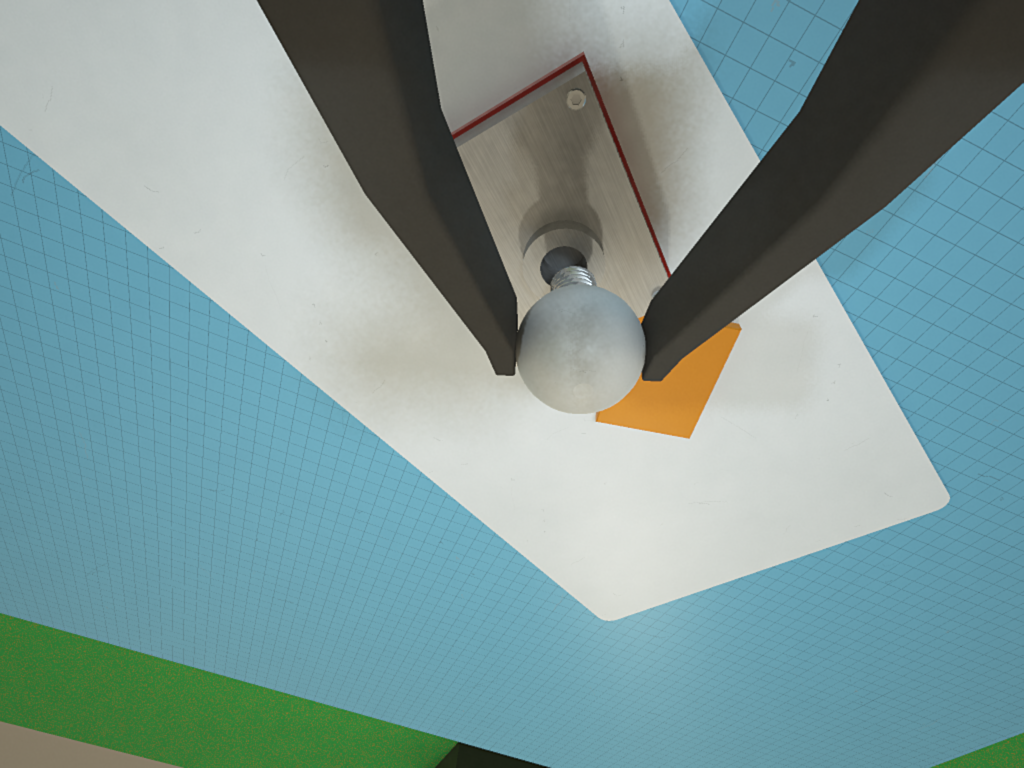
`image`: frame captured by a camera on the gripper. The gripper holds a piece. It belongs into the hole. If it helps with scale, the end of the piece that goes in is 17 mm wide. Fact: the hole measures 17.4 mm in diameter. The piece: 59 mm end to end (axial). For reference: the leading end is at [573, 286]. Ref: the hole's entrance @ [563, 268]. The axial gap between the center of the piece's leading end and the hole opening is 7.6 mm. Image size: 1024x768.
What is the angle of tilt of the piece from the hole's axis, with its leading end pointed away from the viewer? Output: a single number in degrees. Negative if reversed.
0
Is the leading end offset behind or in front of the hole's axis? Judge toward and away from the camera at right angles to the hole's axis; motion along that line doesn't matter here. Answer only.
Behind
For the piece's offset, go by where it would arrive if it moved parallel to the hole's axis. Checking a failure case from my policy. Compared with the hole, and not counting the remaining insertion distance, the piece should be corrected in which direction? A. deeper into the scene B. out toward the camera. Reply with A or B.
B
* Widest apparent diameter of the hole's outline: 47 px
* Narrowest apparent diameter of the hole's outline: 43 px
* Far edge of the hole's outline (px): [564, 289]
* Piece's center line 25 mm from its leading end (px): [576, 323]
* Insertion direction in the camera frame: [0.06, -0.63, 0.77]
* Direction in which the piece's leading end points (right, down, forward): [0.05, -0.64, 0.77]
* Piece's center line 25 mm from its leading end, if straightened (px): [575, 323]
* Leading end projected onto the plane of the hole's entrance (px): [572, 276]
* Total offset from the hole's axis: 4.7 mm
